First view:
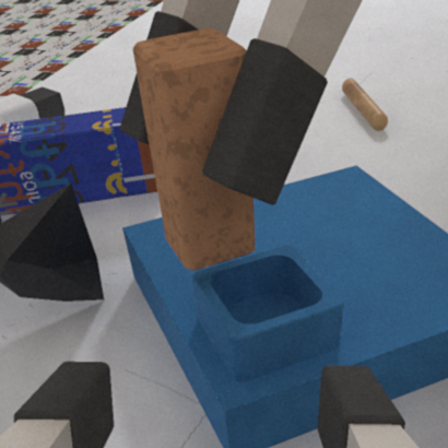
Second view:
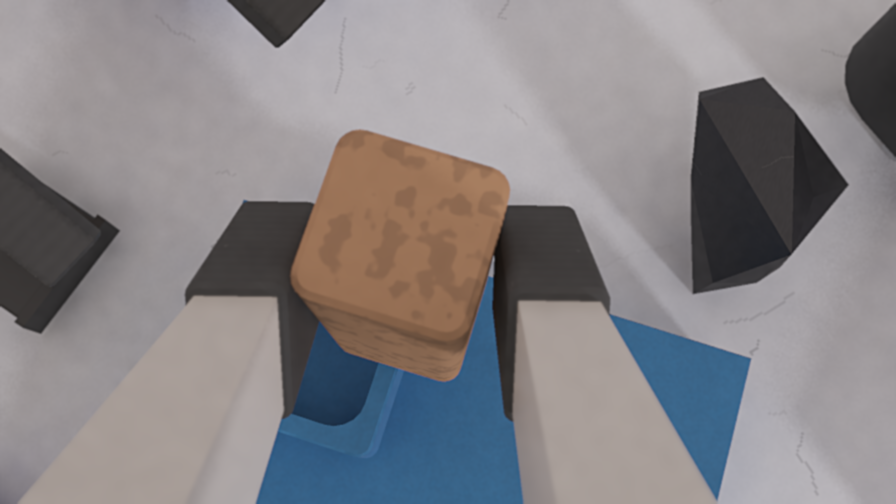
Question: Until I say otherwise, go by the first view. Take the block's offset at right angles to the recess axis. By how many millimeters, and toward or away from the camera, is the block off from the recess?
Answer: 10.5 mm away from the camera.
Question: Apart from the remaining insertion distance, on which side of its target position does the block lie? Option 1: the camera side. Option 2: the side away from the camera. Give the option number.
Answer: 2
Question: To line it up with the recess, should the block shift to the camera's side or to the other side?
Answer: the camera's side
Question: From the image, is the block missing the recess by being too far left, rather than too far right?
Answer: Yes
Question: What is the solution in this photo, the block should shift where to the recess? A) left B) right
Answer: B
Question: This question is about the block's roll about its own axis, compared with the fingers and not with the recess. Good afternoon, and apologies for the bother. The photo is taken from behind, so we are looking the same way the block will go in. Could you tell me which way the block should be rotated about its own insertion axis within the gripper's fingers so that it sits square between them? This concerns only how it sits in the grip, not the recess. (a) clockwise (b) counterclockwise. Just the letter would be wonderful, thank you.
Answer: b
